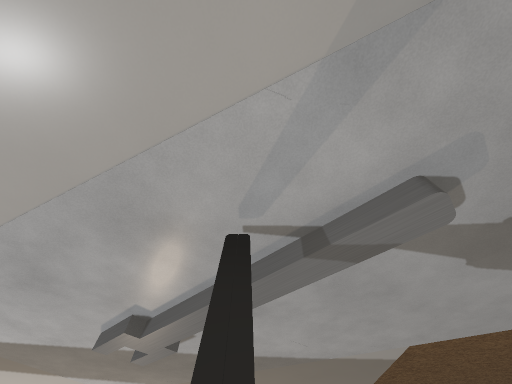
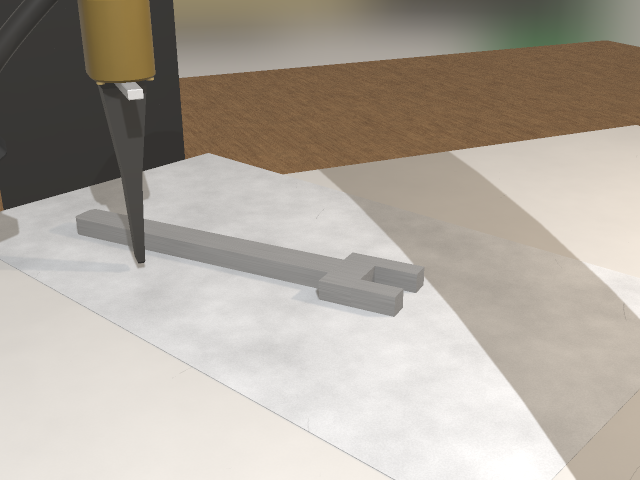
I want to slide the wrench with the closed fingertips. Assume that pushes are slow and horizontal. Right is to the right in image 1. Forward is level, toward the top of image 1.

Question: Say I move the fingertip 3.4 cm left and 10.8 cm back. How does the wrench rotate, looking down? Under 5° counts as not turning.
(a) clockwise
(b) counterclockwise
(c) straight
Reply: c
